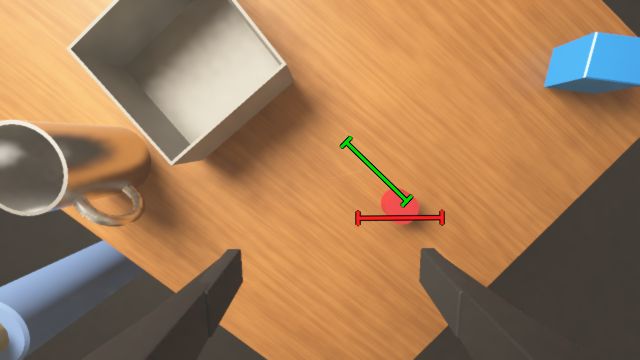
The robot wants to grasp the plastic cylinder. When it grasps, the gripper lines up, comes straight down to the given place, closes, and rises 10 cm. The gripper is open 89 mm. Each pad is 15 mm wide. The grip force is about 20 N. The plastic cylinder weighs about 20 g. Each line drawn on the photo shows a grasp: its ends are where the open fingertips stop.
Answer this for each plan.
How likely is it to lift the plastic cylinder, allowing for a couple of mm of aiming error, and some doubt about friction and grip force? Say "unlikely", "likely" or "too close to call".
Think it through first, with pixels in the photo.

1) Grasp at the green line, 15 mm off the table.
Open fingertips: (346, 142) and (406, 200)
Way in: a finger hits the plastic cylinder at (404, 209).
Answer: unlikely
